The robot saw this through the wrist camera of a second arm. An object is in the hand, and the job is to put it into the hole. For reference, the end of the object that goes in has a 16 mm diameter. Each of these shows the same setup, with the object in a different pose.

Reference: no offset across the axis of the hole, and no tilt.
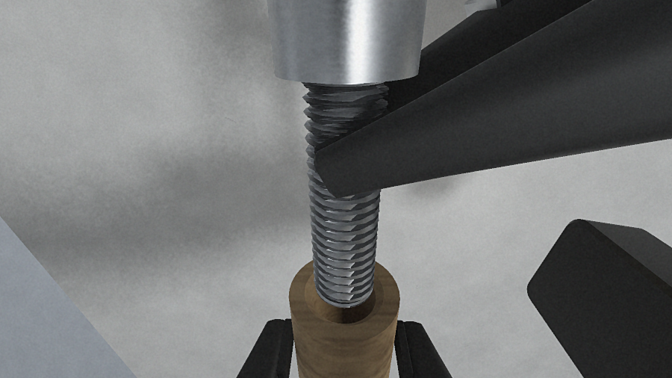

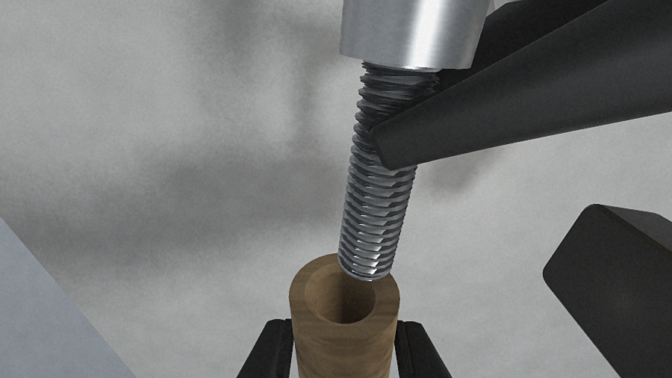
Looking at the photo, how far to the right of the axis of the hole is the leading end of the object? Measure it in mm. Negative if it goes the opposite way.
5.4
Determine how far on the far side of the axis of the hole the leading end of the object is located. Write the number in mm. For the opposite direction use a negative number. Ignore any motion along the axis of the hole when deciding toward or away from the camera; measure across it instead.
7.4
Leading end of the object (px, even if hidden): x=364, y=261

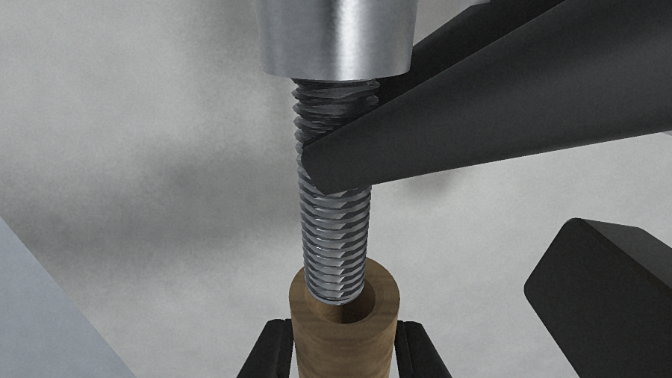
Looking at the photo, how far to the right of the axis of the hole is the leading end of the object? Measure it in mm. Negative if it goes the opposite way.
-2.4
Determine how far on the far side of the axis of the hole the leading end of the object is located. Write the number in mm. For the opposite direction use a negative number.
0.1
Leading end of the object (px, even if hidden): x=334, y=281

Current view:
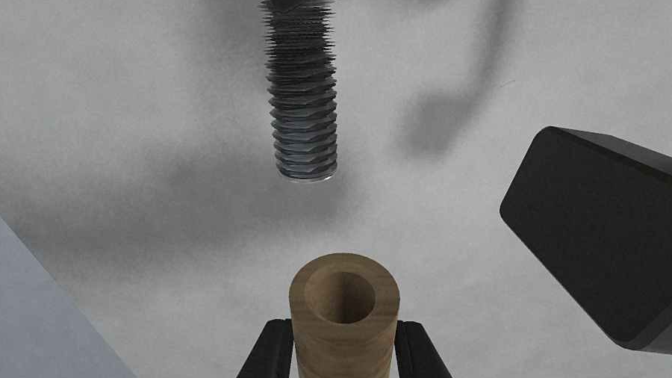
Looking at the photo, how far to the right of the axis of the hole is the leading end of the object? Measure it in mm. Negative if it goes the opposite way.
-8.7
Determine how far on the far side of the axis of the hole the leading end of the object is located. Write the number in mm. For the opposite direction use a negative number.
13.1
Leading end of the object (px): x=307, y=170

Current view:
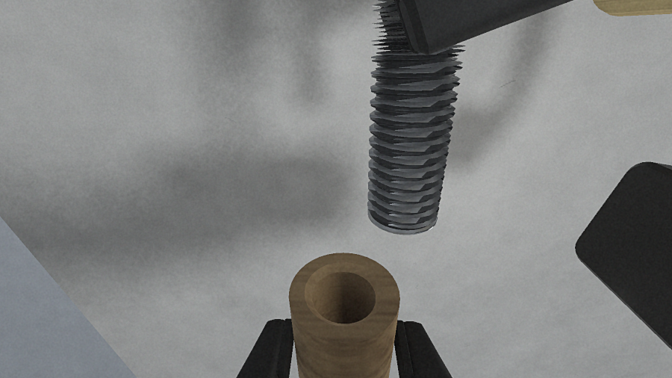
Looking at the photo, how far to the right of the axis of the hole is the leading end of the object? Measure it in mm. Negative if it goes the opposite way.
12.8
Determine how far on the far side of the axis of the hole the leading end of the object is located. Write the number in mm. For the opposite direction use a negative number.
2.4
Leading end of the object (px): x=401, y=215

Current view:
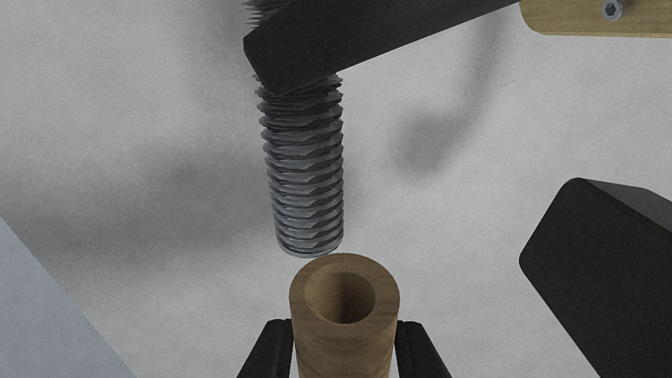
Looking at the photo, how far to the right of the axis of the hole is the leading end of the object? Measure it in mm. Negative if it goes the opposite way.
-8.0
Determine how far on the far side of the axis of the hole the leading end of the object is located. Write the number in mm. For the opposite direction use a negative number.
-0.7
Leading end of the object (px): x=310, y=237
